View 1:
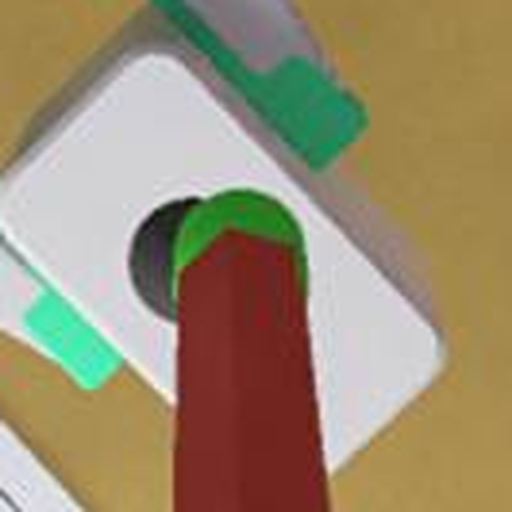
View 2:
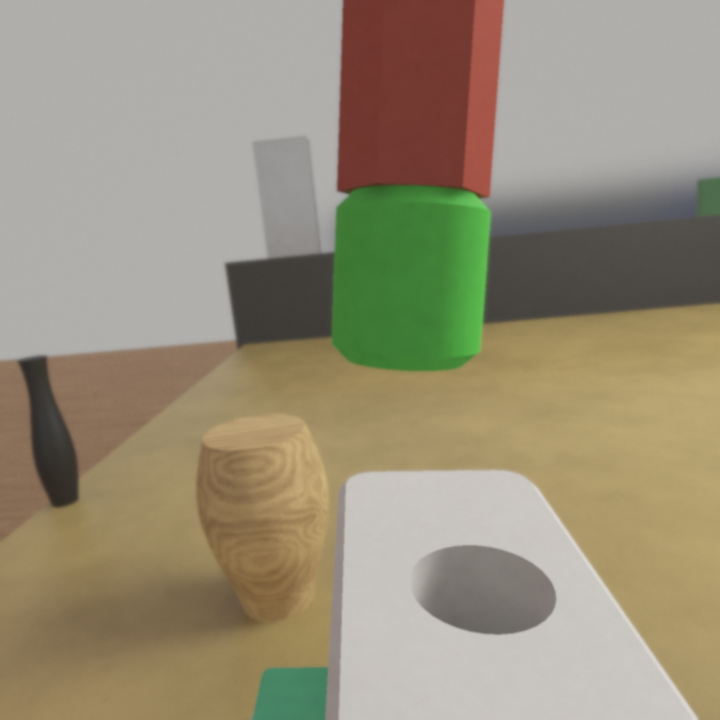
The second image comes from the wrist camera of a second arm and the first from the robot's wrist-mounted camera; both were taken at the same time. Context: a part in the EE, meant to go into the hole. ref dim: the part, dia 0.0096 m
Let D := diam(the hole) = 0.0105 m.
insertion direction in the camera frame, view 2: [0.01, 0.97, 0.23]
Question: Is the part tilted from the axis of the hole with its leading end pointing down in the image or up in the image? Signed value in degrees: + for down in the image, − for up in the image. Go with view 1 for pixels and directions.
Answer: -5
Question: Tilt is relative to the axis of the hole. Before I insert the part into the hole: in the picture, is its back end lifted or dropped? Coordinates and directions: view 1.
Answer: Dropped
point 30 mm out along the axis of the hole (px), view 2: [500, 152]
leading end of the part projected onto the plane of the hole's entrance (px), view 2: [402, 590]
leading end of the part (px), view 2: [404, 360]
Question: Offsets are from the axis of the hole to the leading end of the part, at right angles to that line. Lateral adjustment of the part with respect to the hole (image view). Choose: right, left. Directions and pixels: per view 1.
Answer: Left
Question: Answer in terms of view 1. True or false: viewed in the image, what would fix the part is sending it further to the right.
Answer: False
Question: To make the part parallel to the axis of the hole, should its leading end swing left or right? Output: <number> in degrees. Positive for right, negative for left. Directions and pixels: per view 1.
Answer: 1
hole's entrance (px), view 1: [193, 262]
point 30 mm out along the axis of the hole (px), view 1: [186, 346]
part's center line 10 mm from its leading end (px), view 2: [412, 203]
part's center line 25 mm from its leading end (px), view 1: [246, 355]
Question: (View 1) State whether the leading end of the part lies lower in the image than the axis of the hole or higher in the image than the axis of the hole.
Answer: higher
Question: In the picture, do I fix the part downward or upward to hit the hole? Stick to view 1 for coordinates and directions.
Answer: Fix it downward in the picture.
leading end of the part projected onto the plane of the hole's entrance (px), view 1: [241, 207]
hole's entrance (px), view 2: [481, 584]
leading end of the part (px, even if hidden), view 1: [240, 248]
